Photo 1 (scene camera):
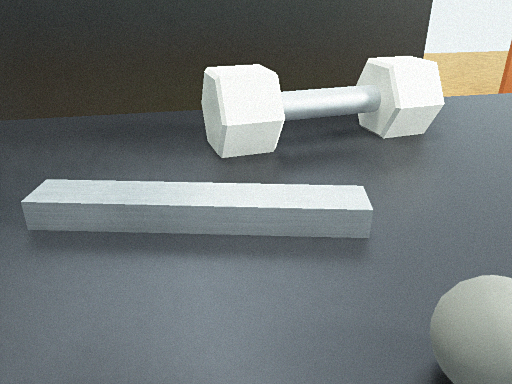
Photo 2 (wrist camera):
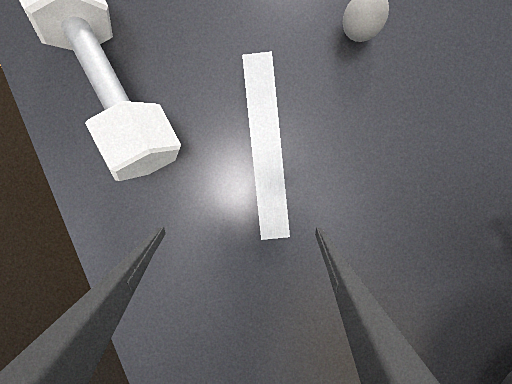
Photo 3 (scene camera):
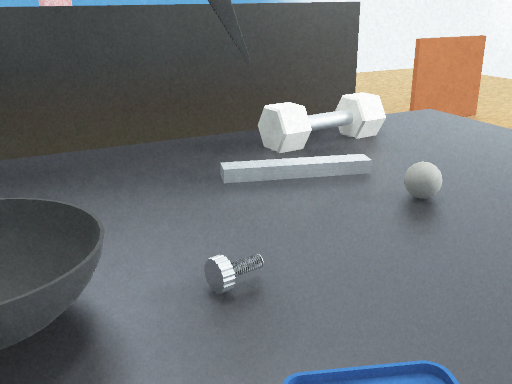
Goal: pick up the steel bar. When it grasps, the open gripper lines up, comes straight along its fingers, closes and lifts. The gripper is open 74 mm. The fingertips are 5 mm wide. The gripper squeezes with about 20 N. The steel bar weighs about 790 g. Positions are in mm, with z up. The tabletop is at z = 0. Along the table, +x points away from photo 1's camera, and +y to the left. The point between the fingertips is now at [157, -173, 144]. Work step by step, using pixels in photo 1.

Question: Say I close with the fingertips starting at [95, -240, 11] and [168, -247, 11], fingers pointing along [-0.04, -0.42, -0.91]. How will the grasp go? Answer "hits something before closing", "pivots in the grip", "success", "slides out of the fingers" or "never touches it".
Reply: Open fingertips: [208, 238] and [229, 178]
Their height above the table: 11 mm
Way in: clear.
The fingers overlap it by 8 mm from their tips.
Width at the pads: 30 mm
Once gripped, the pads press on it head-on.
Weight: about 790 g
Center of mass: [199, 207]
The pads can hold that.
Answer: success
